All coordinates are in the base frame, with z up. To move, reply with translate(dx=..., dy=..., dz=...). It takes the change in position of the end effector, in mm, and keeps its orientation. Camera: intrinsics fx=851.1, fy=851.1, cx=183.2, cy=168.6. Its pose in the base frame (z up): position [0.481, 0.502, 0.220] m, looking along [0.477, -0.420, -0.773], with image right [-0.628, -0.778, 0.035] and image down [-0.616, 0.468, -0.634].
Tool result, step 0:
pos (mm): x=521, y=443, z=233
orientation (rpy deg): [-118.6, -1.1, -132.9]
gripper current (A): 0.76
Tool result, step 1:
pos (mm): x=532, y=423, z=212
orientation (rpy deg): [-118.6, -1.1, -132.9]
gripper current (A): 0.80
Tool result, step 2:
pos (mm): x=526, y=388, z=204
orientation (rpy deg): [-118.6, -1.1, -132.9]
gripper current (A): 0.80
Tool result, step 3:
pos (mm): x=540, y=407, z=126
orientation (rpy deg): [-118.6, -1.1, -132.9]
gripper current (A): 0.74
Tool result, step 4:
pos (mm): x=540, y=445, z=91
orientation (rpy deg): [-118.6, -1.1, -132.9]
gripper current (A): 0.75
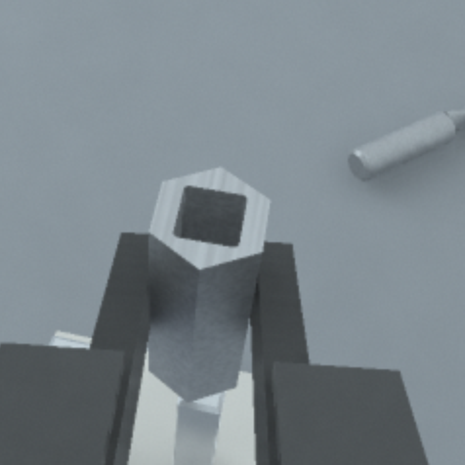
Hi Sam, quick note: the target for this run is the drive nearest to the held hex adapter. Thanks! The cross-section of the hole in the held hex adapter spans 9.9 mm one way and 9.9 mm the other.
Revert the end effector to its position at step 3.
translate(dx=0, dy=-38, dz=35)

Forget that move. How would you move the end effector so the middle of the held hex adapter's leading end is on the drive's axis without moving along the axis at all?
translate(dx=1, dy=-4, dz=0)
